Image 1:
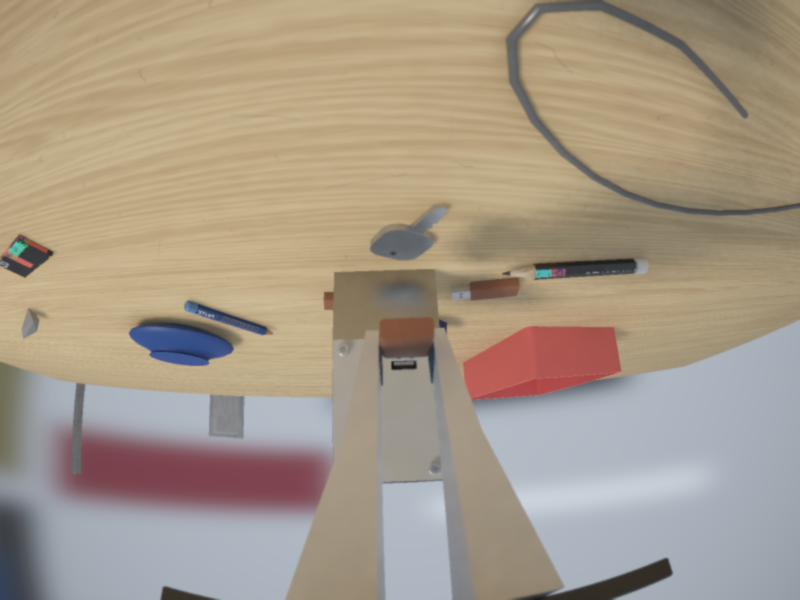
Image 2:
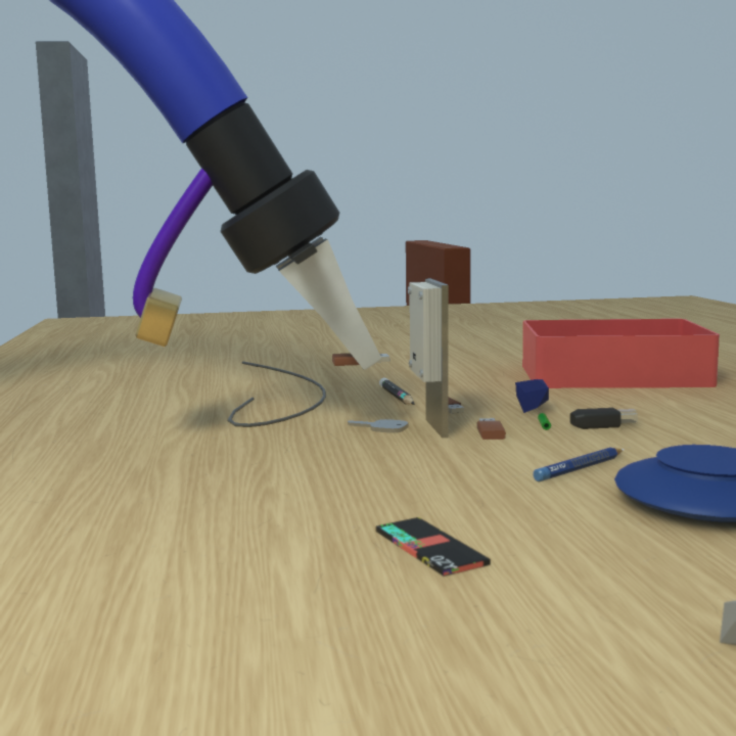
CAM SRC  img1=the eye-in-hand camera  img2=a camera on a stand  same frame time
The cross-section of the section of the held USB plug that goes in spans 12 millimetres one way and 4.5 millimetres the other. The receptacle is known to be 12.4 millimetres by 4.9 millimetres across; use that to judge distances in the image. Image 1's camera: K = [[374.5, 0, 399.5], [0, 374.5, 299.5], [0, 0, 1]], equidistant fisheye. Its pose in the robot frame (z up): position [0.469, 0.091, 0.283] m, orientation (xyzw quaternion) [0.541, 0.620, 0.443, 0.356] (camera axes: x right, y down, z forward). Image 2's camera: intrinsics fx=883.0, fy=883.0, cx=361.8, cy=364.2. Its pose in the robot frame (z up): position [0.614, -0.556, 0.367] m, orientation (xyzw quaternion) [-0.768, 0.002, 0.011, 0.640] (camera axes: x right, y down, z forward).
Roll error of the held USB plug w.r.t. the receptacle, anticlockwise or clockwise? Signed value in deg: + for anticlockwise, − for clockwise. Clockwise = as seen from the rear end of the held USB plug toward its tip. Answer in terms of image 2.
0

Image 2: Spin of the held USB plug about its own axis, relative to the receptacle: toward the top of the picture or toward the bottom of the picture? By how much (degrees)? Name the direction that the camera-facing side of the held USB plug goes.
0°

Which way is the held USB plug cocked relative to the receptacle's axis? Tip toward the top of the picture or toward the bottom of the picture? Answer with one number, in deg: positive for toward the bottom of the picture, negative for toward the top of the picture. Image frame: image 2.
0

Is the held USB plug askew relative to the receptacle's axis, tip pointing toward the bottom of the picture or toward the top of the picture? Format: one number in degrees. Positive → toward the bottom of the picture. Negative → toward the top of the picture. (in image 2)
0

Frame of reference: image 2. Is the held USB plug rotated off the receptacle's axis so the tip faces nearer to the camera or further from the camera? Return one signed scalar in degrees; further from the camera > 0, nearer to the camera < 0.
0

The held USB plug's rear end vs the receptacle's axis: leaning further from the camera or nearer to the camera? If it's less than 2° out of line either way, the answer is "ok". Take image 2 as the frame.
ok

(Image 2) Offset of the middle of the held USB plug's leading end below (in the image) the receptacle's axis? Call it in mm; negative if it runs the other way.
0

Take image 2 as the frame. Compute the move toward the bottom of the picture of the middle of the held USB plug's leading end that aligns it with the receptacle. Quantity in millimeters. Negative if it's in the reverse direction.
0

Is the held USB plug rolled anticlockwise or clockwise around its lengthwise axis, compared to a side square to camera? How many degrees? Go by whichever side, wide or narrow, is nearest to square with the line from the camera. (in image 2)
Hard to tell from this view: probably between 32° clockwise and 1° clockwise. I'd look again from closer, or from another side.
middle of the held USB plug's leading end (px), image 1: [404, 355]
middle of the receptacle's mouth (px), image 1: [403, 364]
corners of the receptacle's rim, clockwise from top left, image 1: [390, 360], [416, 359], [417, 369], [391, 370]
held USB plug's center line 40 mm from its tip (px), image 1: [406, 330]
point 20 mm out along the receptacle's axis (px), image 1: [404, 356]
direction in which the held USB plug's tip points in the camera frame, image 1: [0.00, 0.35, 0.94]
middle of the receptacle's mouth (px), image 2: [414, 356]
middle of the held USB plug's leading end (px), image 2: [388, 357]
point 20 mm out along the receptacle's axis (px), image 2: [389, 357]
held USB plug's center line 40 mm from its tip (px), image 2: [337, 359]
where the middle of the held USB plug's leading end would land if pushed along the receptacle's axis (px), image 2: [414, 356]
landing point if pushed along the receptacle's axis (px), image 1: [403, 364]

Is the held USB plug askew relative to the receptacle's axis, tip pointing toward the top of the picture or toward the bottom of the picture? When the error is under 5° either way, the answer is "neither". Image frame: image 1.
neither
